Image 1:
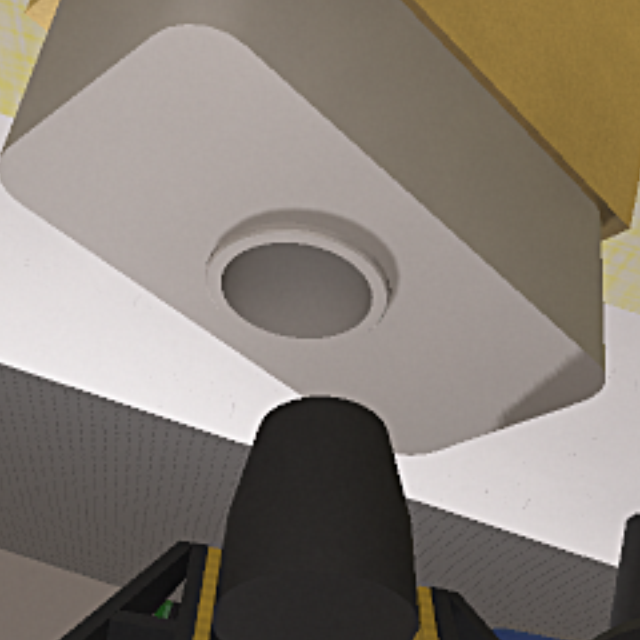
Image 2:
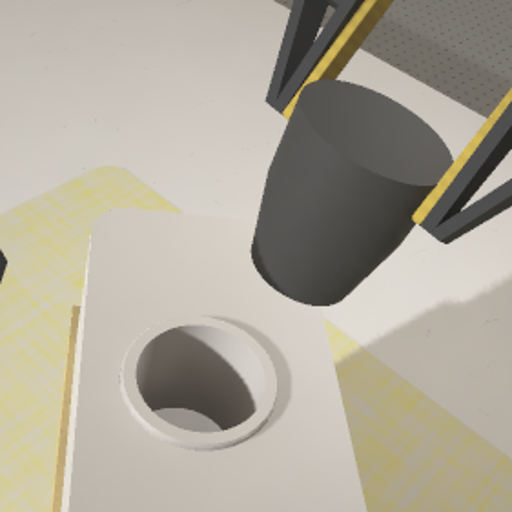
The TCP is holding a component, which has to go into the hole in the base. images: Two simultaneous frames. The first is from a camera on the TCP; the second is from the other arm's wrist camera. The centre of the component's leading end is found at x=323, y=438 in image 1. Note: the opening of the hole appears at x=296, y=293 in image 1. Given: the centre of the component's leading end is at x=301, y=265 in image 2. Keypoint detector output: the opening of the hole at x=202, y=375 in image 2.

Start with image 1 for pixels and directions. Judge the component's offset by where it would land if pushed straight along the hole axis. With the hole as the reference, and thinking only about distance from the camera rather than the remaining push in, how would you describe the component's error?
Closer to the camera than the target
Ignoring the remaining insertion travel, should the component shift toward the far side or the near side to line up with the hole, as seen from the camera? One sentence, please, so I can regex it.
It should shift toward the far side.
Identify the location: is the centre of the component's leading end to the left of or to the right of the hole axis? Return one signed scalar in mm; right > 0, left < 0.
7.2
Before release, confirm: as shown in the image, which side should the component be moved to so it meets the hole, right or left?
Left
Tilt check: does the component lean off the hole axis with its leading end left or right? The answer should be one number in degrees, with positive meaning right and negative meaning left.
-4
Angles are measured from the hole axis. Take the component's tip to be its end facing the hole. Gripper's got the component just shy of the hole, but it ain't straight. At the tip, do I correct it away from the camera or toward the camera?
Toward
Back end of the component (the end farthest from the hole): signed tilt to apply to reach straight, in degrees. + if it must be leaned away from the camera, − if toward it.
7°
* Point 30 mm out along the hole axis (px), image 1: x=270, y=452
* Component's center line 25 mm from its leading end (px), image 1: x=316, y=596
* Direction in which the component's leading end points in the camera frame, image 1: [0.04, -0.76, 0.65]
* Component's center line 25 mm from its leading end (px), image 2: x=366, y=150
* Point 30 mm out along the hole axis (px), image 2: x=236, y=266
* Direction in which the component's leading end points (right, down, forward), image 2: [-0.42, 0.74, 0.53]
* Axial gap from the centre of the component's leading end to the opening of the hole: 31.2 mm
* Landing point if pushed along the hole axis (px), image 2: x=258, y=376
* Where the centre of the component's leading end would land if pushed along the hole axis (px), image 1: x=346, y=267
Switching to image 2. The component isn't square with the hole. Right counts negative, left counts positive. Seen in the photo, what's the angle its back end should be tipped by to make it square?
7°
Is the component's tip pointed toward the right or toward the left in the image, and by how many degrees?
Toward the left, 7°
